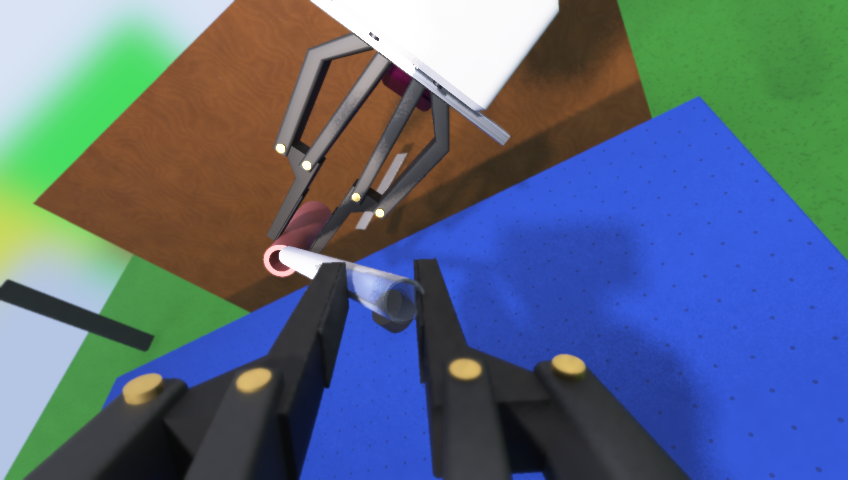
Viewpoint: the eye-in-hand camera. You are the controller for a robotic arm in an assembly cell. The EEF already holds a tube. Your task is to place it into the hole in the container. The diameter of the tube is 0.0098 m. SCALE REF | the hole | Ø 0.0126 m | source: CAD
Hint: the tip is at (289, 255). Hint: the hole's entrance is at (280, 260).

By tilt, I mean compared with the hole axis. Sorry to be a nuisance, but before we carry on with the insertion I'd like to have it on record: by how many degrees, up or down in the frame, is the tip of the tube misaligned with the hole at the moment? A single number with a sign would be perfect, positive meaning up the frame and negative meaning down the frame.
-13°

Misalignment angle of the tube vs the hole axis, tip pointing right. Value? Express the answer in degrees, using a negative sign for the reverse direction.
-25

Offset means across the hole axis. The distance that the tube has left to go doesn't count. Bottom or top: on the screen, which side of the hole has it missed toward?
top

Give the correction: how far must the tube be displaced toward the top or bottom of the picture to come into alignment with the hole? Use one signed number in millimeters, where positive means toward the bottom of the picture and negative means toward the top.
+7 mm

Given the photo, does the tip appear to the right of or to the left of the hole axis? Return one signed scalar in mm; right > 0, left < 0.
8
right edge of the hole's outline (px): (292, 260)
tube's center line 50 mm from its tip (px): (311, 264)
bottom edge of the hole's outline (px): (282, 271)
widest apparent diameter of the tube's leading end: 20 px
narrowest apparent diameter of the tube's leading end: 19 px
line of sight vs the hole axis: 26°
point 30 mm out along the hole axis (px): (263, 283)
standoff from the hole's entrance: 13 mm
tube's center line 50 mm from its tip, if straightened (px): (255, 299)
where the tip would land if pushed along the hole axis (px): (295, 247)
